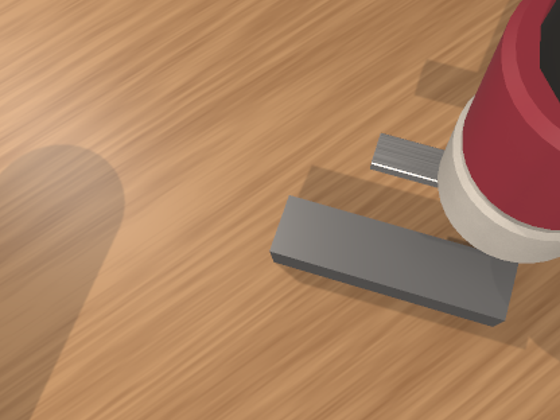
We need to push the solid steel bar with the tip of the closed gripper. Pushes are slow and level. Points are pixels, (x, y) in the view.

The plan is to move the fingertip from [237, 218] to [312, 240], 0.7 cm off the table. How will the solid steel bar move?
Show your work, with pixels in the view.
In the view, it goes mostly right.
The center of mass is at [391, 261].
The push's line passes through the center of mass.
Pushing right, through the center of mass, slides it with almost no turn.
Answer: It slides along with almost no turn.
